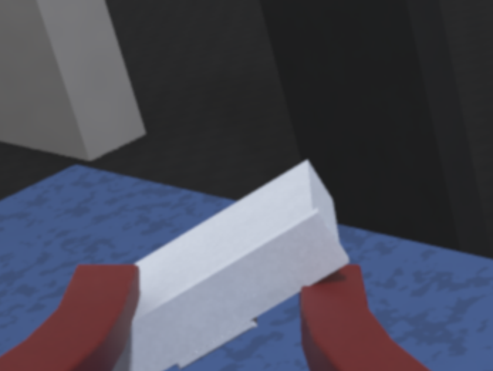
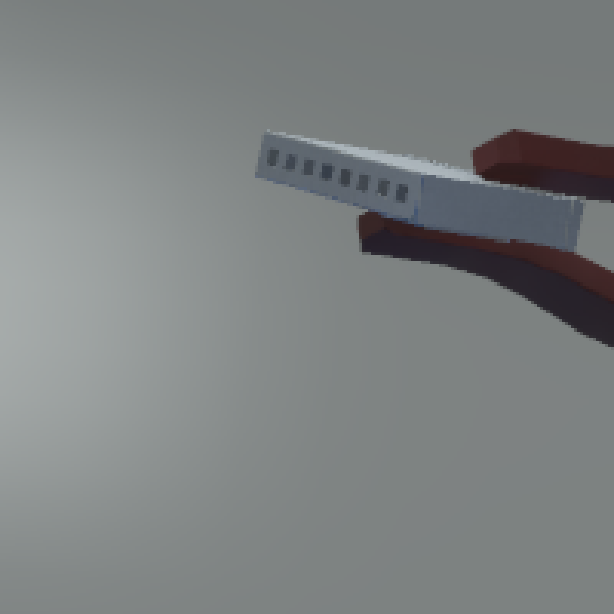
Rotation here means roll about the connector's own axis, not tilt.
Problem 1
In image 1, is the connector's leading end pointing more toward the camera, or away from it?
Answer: Away
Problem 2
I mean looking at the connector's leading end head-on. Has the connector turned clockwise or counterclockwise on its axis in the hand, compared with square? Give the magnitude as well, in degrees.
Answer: Clockwise, 31.7 degrees
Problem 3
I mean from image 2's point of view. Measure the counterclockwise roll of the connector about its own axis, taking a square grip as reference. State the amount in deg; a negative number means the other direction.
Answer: -31.7
